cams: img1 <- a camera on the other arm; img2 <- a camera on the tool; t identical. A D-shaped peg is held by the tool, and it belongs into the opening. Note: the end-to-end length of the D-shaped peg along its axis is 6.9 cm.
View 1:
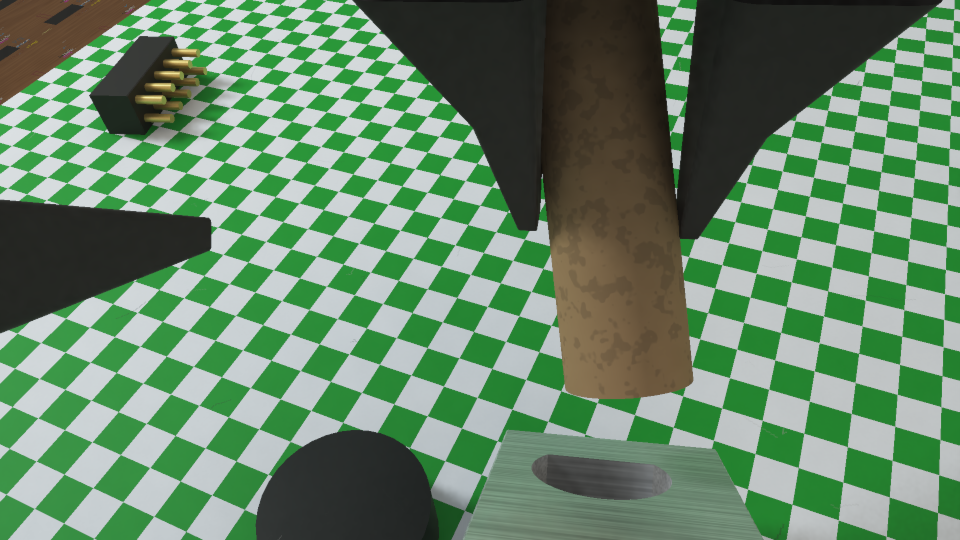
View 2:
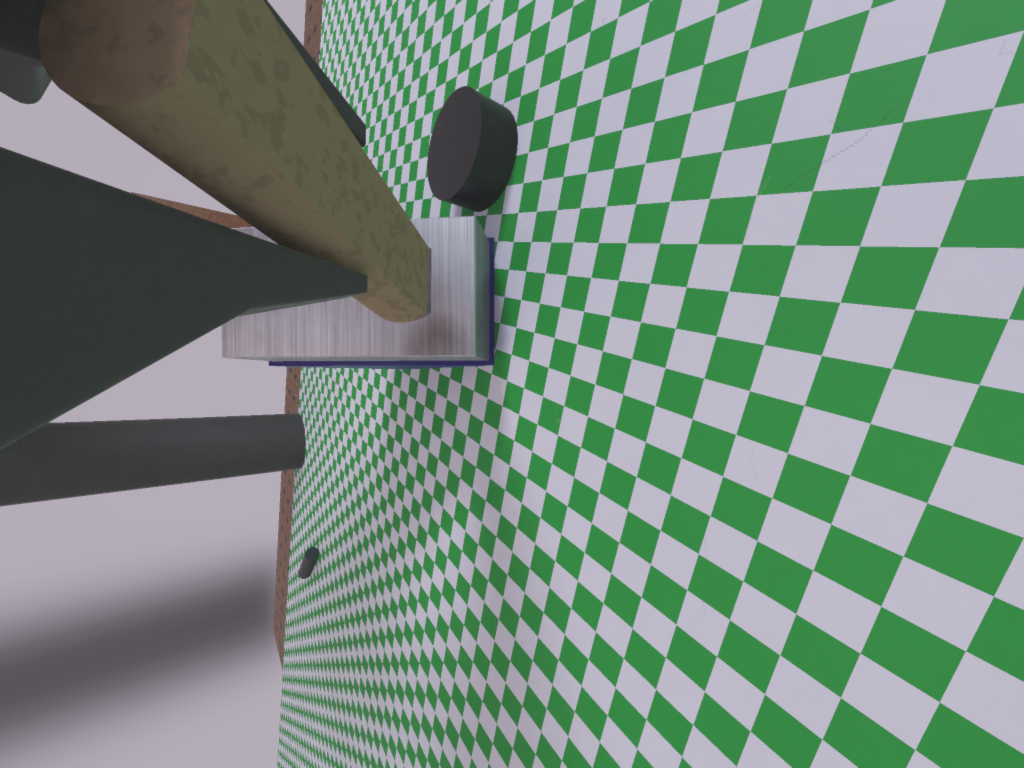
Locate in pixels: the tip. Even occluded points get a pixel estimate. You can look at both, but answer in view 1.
(628, 383)

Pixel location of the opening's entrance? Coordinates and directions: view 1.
(600, 472)

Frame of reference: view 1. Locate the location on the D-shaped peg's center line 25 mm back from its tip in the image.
(614, 249)

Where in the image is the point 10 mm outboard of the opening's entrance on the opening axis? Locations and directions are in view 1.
(604, 418)

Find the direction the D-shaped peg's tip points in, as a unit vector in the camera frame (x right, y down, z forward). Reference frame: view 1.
[0.11, 0.99, 0.06]

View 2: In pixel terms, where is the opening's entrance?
(408, 281)

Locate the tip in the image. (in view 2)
(404, 281)

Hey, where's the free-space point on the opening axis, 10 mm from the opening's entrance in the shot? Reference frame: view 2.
(394, 272)

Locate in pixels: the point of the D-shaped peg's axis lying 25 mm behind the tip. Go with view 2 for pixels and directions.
(357, 233)

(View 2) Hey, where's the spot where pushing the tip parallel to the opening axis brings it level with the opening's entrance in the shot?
(423, 294)

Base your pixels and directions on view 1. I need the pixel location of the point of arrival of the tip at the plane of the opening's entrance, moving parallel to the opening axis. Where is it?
(622, 465)

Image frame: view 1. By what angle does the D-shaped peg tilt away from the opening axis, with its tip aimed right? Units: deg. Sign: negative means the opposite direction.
+9.3

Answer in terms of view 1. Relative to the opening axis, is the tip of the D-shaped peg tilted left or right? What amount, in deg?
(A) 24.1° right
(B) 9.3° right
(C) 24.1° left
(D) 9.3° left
B

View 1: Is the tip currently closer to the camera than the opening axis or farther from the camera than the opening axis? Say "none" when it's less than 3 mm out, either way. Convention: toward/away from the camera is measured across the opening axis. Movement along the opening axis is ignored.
farther

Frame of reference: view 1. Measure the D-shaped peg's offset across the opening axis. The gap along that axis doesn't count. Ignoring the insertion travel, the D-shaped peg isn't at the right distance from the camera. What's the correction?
Bring it closer to the camera.

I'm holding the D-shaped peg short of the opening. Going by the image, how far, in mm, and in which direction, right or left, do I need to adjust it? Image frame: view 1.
3.9 mm, left

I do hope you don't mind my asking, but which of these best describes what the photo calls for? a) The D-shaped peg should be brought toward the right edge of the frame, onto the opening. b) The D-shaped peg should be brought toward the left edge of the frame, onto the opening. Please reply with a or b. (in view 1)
b

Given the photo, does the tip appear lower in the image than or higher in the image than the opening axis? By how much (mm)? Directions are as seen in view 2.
4.1 mm lower

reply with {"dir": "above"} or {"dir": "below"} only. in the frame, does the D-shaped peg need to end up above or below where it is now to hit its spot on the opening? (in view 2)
{"dir": "above"}
